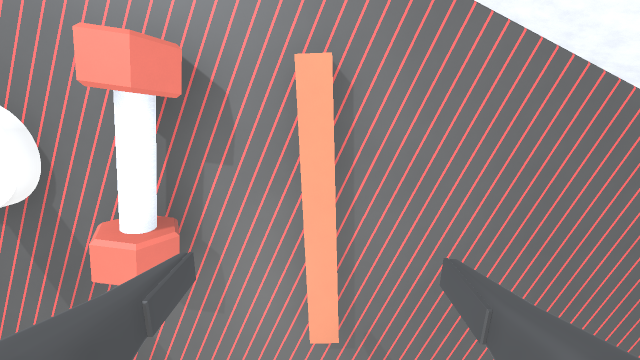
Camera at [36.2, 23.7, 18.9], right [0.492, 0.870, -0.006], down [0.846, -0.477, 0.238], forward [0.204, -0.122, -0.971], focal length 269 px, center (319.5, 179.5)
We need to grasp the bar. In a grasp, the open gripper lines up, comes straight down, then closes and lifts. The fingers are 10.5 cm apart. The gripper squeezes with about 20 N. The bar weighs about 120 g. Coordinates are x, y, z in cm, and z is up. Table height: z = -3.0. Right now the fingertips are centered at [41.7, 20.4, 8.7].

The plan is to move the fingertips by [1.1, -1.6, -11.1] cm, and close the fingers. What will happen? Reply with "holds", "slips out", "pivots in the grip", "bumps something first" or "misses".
holds
